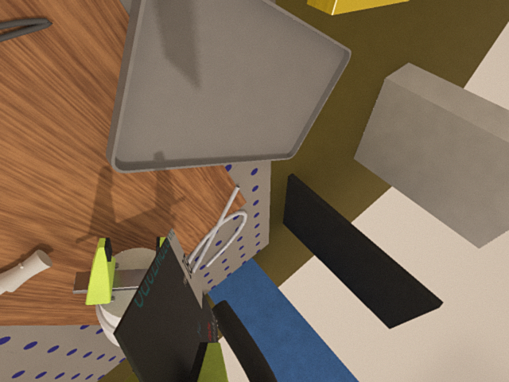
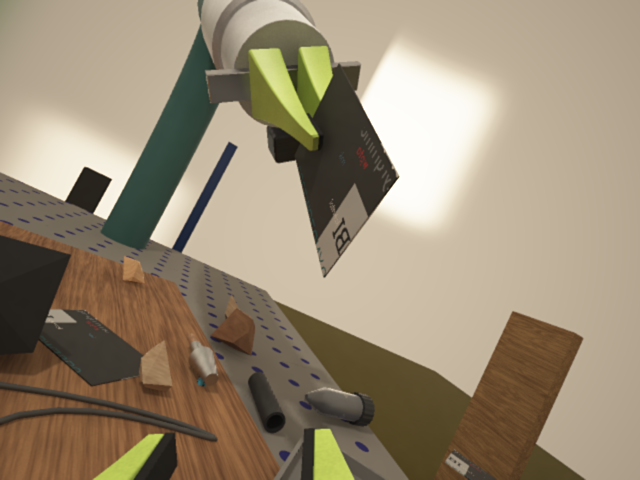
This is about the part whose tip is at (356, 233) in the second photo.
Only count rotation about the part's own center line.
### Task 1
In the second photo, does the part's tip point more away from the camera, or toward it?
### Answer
toward
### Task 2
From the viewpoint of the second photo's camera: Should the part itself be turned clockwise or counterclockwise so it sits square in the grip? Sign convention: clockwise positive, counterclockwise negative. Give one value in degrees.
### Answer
-21
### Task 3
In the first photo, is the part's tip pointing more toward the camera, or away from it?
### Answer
away
